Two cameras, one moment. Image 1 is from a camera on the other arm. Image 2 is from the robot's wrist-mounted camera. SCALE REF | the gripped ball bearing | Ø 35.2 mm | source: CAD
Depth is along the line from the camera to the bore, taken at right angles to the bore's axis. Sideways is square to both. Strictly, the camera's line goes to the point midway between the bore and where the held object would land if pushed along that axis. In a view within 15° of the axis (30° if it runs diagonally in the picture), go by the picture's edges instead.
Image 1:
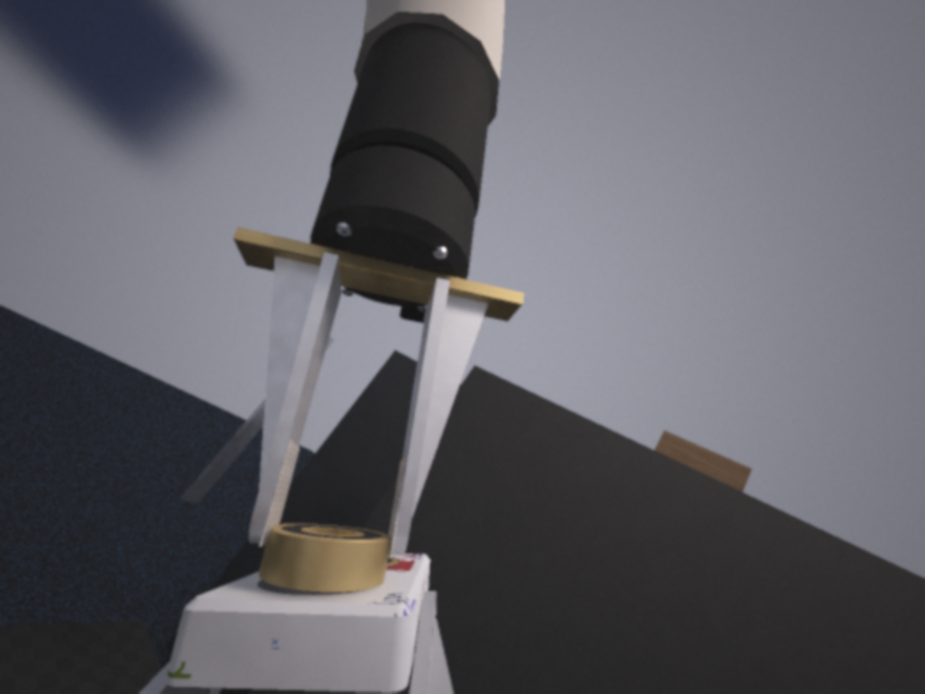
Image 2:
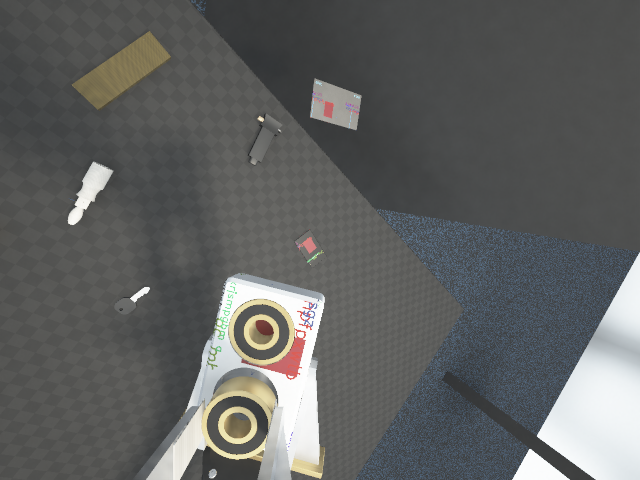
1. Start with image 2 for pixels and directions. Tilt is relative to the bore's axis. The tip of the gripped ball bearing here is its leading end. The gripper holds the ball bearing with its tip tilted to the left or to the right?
The tip is tilted to the left.

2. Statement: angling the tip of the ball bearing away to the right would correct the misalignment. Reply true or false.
true

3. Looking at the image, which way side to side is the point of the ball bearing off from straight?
Left

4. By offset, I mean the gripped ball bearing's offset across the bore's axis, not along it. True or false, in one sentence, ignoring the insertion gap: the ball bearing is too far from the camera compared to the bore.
True, it is too far from the camera.

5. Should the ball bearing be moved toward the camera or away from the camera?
toward the camera

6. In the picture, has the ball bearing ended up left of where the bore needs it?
No

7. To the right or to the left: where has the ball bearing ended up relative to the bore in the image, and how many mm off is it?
To the right, 1.5 mm
